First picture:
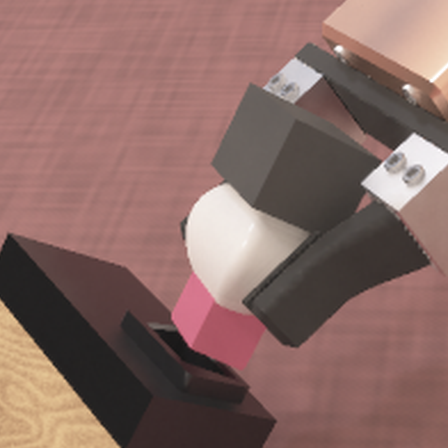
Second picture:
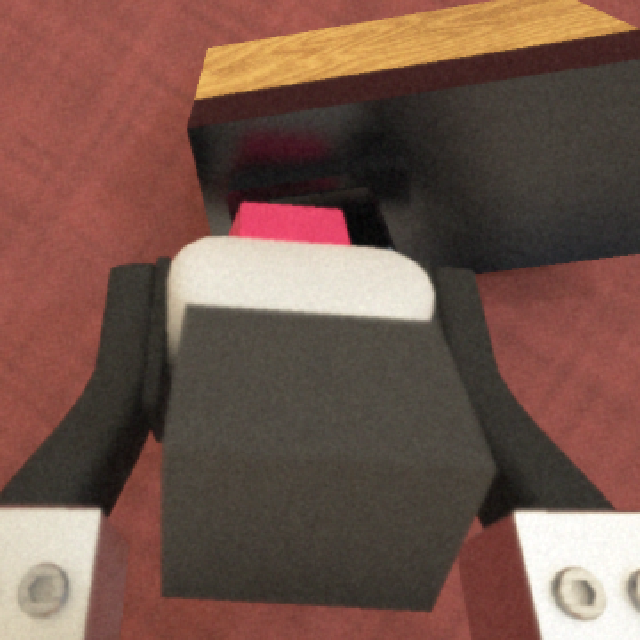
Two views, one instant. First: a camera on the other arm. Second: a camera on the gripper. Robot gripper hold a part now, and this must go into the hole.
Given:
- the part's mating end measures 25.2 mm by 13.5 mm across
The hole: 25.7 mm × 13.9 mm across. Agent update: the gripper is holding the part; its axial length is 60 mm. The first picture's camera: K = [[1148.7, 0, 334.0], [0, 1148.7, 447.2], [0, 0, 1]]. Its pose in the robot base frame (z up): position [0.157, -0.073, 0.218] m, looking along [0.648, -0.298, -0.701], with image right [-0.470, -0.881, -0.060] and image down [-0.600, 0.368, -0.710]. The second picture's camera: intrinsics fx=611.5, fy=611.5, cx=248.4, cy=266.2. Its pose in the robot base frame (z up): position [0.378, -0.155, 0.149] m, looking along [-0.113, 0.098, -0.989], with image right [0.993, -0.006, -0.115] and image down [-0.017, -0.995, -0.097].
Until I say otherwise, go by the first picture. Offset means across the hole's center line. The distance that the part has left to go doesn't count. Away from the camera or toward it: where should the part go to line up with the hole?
Away from it
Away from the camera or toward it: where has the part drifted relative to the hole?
Toward it
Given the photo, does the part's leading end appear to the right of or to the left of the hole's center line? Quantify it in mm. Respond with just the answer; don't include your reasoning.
2.5 mm right
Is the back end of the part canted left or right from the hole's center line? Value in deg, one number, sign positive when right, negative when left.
-1
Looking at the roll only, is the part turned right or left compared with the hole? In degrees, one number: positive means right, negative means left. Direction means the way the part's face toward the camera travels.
-14
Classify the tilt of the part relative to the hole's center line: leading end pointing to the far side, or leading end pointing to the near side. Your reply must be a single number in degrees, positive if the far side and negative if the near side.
0
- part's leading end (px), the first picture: (203, 341)
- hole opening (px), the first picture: (188, 347)
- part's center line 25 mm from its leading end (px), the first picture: (248, 252)
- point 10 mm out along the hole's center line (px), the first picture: (206, 313)
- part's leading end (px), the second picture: (287, 237)
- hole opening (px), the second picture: (321, 228)
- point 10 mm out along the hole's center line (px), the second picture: (326, 257)
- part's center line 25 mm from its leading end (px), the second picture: (294, 323)
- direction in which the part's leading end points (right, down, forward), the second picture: [0.01, -0.55, 0.84]
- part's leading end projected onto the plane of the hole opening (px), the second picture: (286, 223)
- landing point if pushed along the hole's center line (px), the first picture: (194, 358)
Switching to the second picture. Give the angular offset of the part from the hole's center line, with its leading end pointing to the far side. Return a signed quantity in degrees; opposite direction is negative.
1
